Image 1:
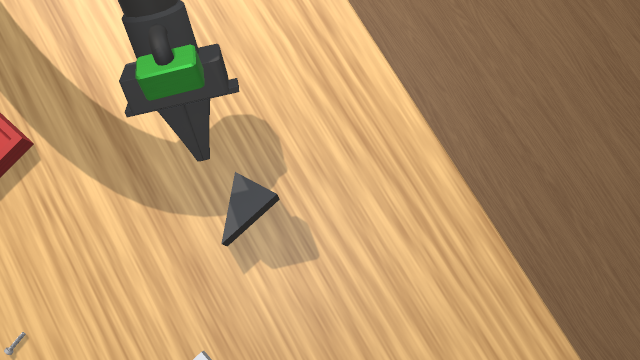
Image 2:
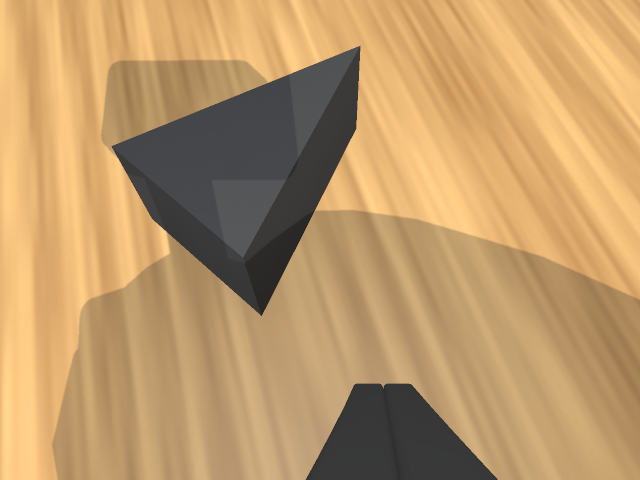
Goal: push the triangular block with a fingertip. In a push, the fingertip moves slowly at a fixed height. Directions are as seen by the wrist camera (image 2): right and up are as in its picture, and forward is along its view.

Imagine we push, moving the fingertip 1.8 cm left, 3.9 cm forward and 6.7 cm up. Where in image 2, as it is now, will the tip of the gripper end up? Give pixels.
[303, 124]

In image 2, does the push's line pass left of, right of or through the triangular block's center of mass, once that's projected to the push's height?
Right of it

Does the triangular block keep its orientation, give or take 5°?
No
